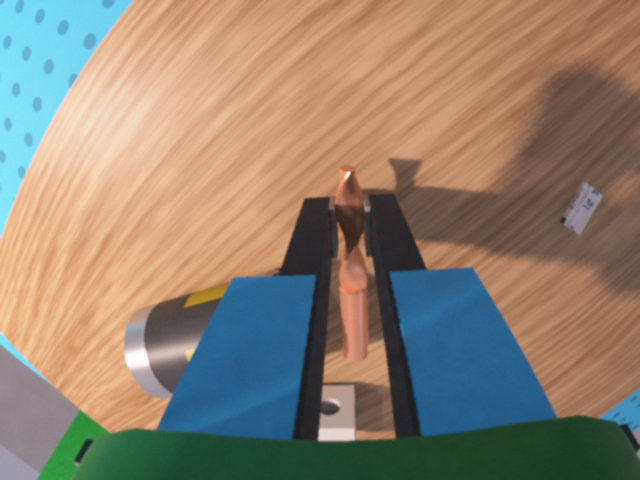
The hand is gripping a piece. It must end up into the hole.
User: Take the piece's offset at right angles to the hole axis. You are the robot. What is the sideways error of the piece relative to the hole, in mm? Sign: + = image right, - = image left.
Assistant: +15.9 mm

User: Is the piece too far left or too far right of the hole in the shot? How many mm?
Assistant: Right, 15.9 mm

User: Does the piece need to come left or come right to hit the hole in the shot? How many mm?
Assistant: Left, 15.9 mm

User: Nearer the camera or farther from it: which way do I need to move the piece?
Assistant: Farther from it.

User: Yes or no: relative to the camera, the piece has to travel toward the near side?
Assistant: No

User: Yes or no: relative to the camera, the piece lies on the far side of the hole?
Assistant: No
